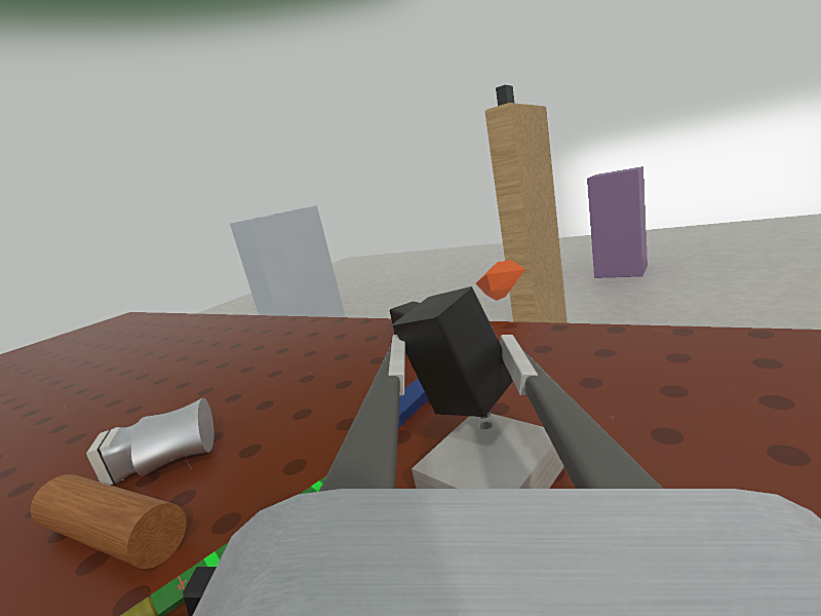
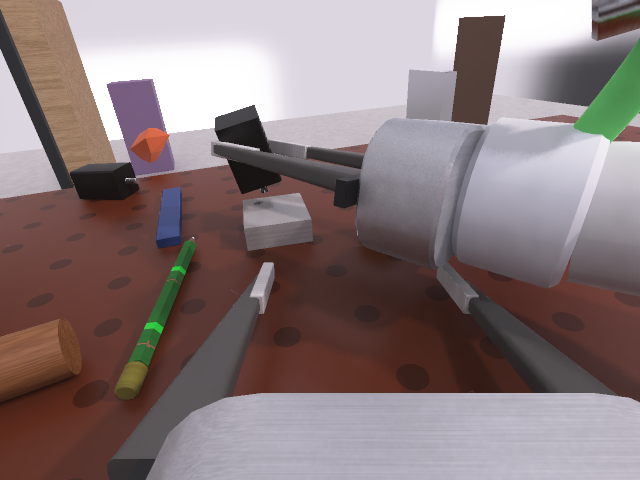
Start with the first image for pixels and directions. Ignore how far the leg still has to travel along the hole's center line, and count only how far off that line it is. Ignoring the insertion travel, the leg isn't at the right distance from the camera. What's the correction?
Move it farther from the camera.
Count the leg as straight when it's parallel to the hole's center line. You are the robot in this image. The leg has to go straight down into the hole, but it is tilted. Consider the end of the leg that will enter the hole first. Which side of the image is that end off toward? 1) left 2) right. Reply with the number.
2
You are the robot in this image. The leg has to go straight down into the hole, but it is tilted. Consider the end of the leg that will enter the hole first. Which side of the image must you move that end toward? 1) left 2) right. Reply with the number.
1
